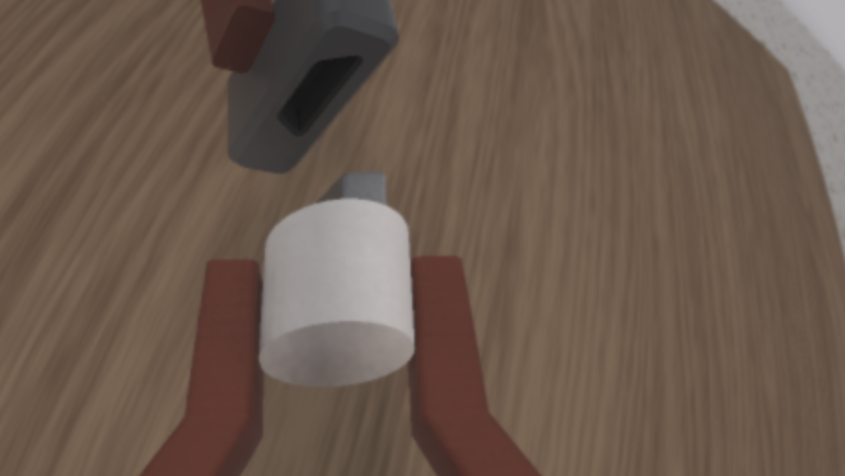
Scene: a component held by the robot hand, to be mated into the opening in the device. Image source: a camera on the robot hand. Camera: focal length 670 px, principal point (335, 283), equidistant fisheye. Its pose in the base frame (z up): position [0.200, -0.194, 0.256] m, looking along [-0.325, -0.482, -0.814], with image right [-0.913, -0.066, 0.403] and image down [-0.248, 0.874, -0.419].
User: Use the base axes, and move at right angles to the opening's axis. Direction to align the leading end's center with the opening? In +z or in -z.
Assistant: +z

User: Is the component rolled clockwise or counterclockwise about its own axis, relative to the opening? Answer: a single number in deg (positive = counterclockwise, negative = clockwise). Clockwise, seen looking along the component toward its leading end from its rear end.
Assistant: -1

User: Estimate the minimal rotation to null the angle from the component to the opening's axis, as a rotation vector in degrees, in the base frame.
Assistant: [-2, 0, 7]

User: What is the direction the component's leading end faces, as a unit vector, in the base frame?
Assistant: [0.06, -1.00, -0.01]

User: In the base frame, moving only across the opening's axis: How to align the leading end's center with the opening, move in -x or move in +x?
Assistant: +x

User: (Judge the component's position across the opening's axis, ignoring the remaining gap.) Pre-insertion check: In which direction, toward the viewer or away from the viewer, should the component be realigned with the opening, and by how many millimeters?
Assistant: Toward the viewer, 4 mm

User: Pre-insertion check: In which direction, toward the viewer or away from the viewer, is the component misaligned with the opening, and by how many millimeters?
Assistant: Away from the viewer, 4 mm

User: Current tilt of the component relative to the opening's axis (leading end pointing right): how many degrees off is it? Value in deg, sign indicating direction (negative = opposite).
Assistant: 5

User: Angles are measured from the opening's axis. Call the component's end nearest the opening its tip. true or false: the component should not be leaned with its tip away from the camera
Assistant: true

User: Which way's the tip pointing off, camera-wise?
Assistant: Away from the camera.

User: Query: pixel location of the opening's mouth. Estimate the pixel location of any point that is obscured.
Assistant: (313, 95)

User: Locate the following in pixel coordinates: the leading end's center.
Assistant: (335, 201)

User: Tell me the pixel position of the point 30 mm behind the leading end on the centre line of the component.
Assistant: (334, 353)

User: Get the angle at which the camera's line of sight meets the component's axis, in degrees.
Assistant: 55°

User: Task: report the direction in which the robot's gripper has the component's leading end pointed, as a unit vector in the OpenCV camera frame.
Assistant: [0.00, -0.88, 0.47]

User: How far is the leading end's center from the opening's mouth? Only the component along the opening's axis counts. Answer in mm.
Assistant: 22 mm

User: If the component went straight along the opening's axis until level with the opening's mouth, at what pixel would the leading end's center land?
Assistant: (325, 107)

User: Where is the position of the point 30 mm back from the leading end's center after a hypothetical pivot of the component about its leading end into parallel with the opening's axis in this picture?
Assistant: (352, 357)
